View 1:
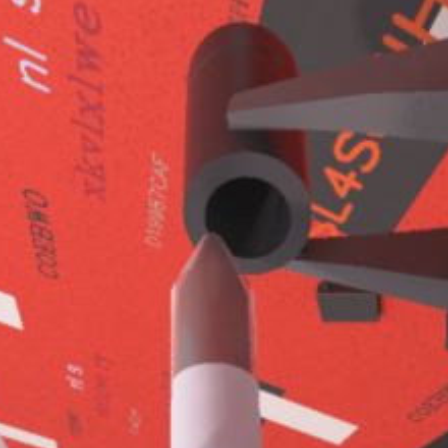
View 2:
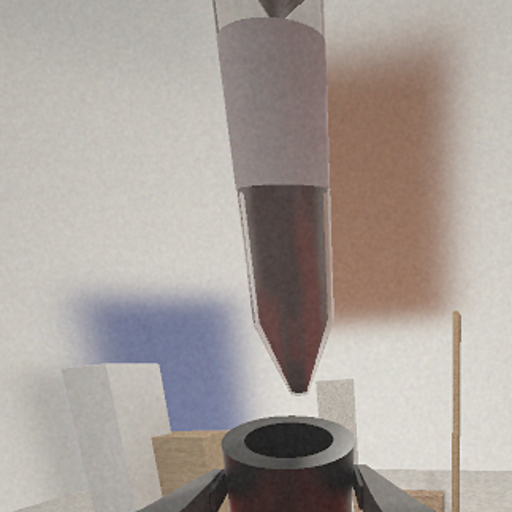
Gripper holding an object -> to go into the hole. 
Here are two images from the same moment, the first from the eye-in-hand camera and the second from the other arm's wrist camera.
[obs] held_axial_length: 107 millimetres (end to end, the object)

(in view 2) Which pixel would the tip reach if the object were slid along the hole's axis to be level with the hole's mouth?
[300, 425]

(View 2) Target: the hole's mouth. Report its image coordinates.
[289, 438]

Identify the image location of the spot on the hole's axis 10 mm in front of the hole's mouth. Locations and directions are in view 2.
[288, 407]

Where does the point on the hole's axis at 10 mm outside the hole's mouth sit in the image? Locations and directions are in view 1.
[248, 244]

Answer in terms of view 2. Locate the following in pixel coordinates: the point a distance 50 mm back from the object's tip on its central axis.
[284, 204]

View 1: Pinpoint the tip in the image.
[212, 241]

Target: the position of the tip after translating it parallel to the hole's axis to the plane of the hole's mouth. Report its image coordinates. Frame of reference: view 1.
[212, 215]

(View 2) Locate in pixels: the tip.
[299, 393]

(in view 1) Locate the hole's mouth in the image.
[248, 220]

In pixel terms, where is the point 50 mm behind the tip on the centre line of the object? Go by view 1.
[215, 382]

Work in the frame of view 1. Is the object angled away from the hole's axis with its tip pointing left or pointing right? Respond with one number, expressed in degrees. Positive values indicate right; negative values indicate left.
-1

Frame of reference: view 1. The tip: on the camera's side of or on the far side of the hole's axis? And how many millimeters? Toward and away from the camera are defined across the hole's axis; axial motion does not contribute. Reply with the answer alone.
camera's side, 1 mm

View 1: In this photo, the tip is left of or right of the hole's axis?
left

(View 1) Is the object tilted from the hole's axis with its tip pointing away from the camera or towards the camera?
towards

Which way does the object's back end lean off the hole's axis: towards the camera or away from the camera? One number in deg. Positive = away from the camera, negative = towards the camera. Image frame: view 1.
3
